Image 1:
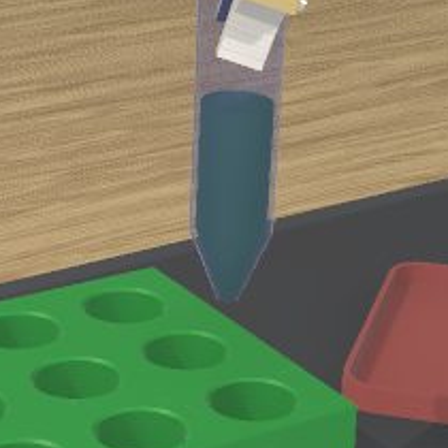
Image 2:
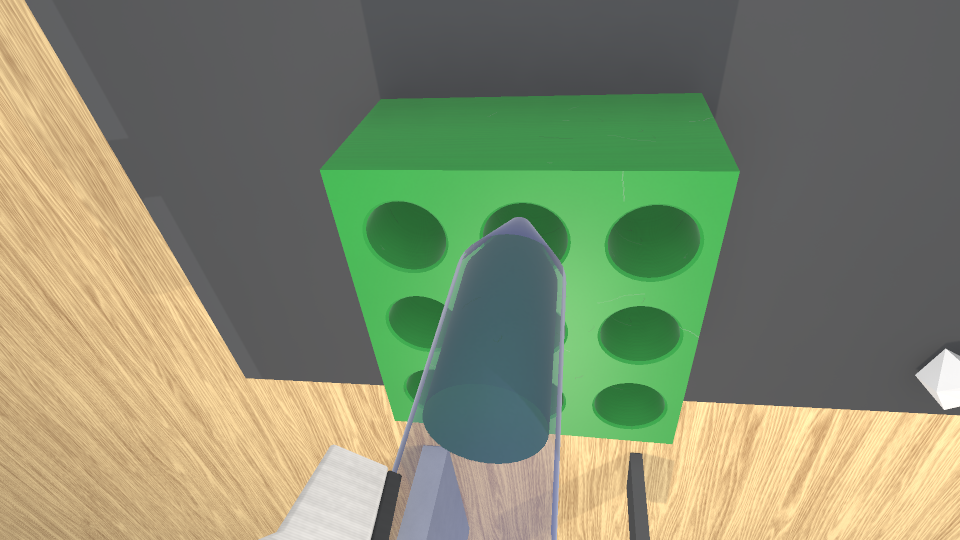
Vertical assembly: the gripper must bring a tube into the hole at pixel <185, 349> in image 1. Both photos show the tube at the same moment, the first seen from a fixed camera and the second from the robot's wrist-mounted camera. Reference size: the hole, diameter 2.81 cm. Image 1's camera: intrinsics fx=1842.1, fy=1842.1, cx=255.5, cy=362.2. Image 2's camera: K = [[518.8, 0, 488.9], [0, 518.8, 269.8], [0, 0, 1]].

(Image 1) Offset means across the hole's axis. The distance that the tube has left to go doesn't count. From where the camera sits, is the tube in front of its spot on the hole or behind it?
behind
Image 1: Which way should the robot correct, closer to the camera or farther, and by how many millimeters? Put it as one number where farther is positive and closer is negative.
-8.0 mm
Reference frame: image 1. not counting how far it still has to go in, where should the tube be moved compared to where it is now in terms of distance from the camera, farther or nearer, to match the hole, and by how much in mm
nearer, 8.0 mm
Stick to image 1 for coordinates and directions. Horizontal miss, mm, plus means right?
13.5 mm
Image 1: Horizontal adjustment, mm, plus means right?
-13.5 mm
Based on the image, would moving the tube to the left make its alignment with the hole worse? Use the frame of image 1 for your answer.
No
